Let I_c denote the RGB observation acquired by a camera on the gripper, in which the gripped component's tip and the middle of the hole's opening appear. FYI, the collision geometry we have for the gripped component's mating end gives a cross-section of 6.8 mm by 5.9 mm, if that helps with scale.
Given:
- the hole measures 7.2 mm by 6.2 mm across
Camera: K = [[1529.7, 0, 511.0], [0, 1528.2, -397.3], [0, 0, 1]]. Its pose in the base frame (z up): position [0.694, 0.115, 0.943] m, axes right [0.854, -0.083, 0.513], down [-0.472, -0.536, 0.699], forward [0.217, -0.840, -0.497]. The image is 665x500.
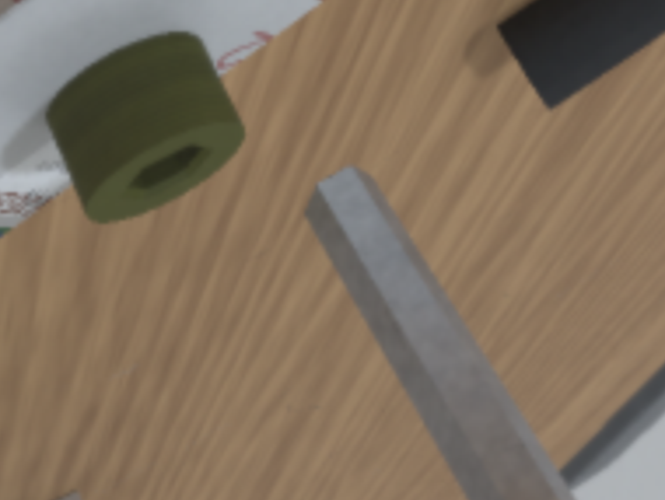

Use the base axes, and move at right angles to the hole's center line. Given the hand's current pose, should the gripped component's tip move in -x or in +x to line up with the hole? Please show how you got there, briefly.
Move right ≈ -12.1 mm, along [0.99, -0.10, 0.00]
Move away from the camera ≈ -6.6 mm, along [-0.10, -0.99, 0.00]
x: -12.1 × 0.99 + -6.6 × -0.1 = -11.3 mm
Answer: -x

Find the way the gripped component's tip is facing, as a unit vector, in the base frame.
[-0.07, -0.30, -0.95]

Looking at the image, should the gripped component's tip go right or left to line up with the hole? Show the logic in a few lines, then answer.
Tip at (335, 191), hole at (167, 172)
Gap along the axis ≈ 7.0 mm
Pushed straight in, it lands at (301, 123)
Its miss has a component of 142.0 px right
Scale that way ≈ 11.76 px/mm
Offset = 142.0 / 11.76 = 12.1 mm
Answer: Left

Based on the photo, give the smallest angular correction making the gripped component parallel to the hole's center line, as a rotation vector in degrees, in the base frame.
[18, -4, 0]

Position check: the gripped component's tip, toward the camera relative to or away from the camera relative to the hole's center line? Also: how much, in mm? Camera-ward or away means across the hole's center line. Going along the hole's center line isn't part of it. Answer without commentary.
Away, 6.6 mm

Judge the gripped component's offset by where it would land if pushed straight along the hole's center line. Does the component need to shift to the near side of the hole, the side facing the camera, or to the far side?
near

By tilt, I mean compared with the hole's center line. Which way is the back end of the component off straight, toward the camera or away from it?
Toward the camera, by 18°.

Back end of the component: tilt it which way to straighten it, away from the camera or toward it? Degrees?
Away from the camera, 18°

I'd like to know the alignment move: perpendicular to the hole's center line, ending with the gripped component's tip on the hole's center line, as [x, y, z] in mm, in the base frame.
[-11.3, 7.8, 0.0]

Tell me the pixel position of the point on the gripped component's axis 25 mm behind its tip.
(477, 426)

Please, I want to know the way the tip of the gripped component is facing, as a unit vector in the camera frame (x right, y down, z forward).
[-0.53, -0.47, 0.71]

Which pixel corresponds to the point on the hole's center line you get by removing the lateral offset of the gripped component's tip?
(200, 246)

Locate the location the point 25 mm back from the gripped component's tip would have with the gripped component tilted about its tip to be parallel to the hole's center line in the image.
(475, 462)
